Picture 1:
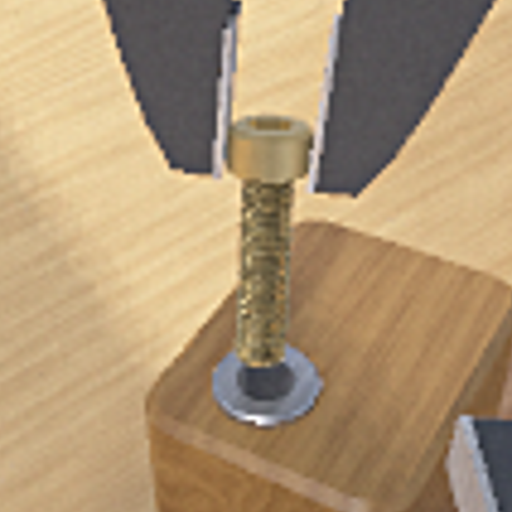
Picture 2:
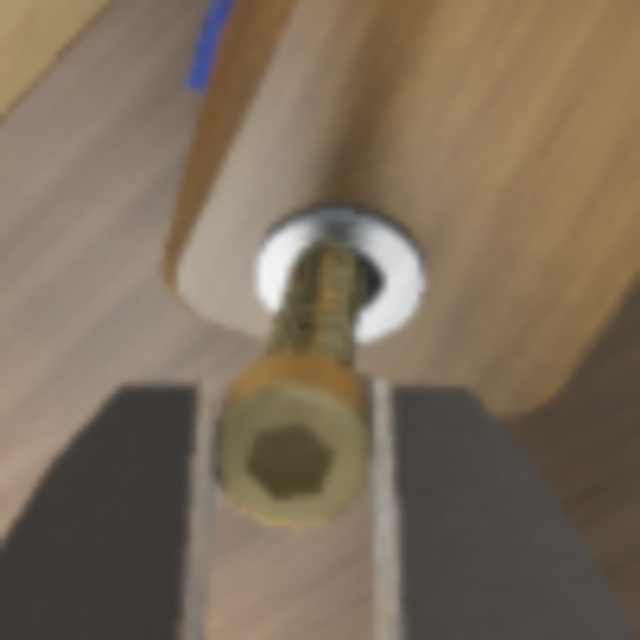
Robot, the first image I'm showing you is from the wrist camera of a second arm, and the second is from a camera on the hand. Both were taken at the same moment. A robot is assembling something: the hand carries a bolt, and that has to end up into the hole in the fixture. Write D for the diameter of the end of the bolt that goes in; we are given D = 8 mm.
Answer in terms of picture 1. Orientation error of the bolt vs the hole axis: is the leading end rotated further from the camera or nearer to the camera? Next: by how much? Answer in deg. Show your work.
Leading end at (259, 355)
30 mm back along its center line: (268, 174)
If it were straight, that would be at (260, 206)
The difference has a component of 39.7 px further from the camera
At about 4.3 px/mm, that's 39.7 / 4.3 = 9.2 mm
Its rear end leans asin(9.2 / 30) = 18° that way, so its leading end points nearer to the camera
Final answer: nearer, 18°
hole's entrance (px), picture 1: (265, 379)
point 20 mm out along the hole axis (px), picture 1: (266, 285)
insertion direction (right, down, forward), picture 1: [0.06, 0.72, 0.69]
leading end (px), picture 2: (325, 275)
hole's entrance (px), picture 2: (339, 281)
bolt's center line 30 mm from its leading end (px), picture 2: (298, 416)
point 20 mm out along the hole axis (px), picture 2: (323, 424)
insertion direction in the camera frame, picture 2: [0.08, -0.63, 0.77]
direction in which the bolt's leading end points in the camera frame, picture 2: [0.08, -0.36, 0.93]
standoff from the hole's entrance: 2.4 mm
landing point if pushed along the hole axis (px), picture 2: (327, 260)
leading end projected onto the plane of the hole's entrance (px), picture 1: (259, 366)
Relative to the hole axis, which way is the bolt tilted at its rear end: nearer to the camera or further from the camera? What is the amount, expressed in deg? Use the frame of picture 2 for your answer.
nearer, 18°
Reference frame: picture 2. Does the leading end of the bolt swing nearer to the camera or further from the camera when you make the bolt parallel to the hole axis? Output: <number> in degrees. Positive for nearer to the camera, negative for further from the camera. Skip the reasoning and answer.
18
